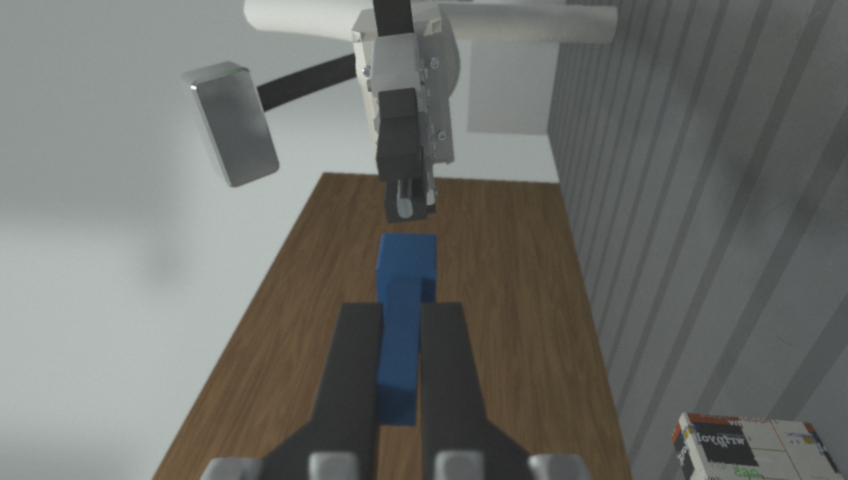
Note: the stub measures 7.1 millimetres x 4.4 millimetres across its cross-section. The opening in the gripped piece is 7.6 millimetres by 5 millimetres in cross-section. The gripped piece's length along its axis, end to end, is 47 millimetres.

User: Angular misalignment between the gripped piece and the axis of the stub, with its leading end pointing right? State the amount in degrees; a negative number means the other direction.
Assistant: 2.2

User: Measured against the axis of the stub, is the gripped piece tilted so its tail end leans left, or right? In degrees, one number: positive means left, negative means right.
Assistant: 2.2

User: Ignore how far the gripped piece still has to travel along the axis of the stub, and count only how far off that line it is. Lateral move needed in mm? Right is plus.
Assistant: -1.7 mm

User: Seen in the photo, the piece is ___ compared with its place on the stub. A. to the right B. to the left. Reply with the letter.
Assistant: A

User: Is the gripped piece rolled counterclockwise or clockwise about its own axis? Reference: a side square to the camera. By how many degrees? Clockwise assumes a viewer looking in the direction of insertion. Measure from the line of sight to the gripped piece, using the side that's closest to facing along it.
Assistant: Counterclockwise, 4.2°

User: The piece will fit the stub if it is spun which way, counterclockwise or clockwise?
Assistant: counterclockwise

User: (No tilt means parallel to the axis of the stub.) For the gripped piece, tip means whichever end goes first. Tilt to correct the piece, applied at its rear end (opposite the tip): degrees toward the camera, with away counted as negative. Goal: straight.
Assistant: -1.8°

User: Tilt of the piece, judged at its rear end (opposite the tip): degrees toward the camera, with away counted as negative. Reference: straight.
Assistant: 1.8°

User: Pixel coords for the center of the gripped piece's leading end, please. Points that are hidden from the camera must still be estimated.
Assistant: x=409, y=259

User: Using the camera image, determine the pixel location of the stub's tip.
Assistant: x=404, y=208

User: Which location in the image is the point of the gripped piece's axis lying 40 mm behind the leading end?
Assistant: x=399, y=376

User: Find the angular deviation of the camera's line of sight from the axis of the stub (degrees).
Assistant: 30.3°

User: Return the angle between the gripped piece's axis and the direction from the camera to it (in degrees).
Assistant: 34.4°

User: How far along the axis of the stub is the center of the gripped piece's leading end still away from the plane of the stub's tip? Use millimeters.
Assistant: 27.5 mm

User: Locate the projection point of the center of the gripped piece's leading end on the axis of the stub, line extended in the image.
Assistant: x=403, y=261

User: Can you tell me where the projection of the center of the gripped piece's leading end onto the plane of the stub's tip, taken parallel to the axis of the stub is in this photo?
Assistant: x=410, y=206
